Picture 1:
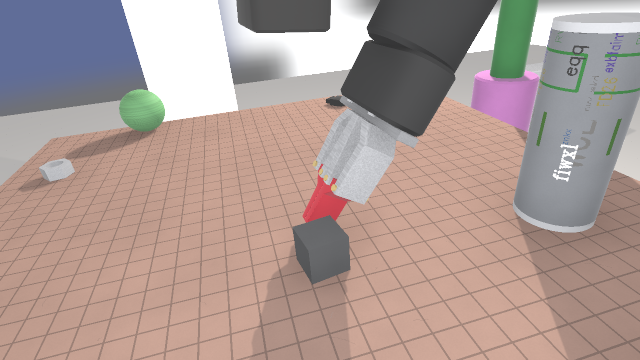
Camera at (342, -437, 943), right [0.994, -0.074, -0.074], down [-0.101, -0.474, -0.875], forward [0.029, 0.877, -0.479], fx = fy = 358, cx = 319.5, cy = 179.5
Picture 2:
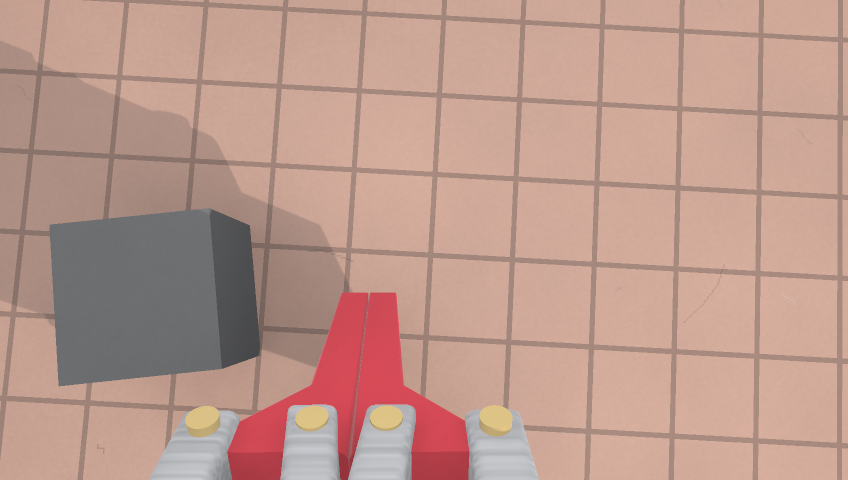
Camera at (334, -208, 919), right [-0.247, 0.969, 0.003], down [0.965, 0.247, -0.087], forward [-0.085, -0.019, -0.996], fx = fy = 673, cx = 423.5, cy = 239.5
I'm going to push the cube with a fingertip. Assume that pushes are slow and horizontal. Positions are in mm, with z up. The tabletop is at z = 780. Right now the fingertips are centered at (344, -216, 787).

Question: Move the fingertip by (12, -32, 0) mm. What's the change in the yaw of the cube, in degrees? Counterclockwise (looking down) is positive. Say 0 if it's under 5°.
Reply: -42

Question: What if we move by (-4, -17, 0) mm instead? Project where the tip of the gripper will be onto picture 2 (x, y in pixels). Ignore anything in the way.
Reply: (293, 296)

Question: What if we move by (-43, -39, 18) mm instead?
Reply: (206, 51)

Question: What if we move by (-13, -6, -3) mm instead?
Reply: (359, 267)

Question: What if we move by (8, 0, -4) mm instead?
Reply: (363, 377)

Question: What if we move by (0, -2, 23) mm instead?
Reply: (347, 343)
